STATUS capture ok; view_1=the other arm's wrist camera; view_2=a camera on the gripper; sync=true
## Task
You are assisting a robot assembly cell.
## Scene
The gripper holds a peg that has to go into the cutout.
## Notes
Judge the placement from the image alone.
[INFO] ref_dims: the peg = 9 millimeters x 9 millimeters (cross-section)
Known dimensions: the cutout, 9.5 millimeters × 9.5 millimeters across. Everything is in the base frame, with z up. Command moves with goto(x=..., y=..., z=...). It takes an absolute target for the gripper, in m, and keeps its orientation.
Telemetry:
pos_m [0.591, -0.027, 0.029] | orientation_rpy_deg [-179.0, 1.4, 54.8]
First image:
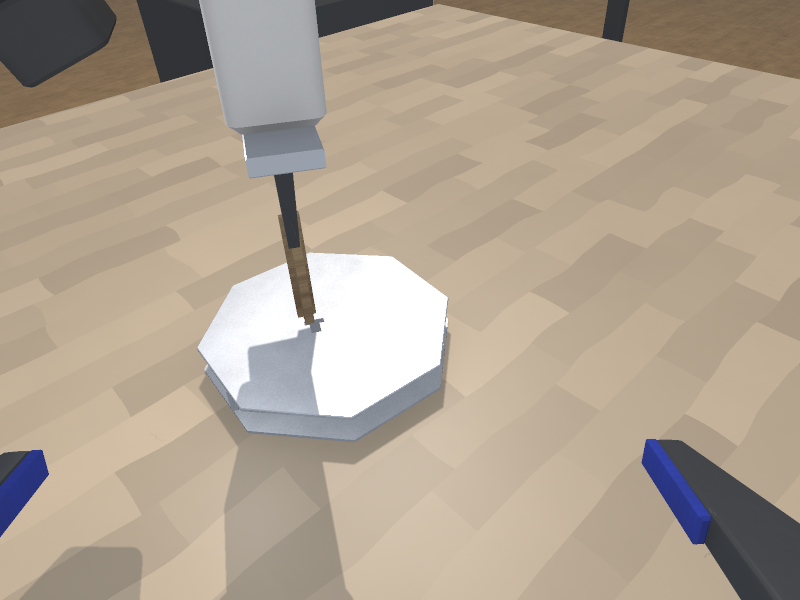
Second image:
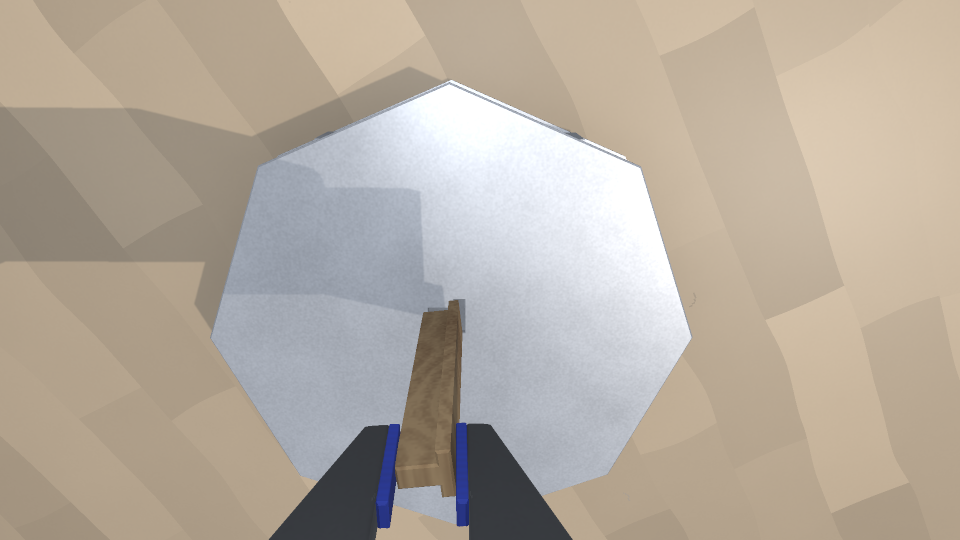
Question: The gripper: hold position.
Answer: goto(x=0.591, y=-0.027, z=0.029)

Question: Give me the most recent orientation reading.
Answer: [-179.0, 1.4, 54.8]
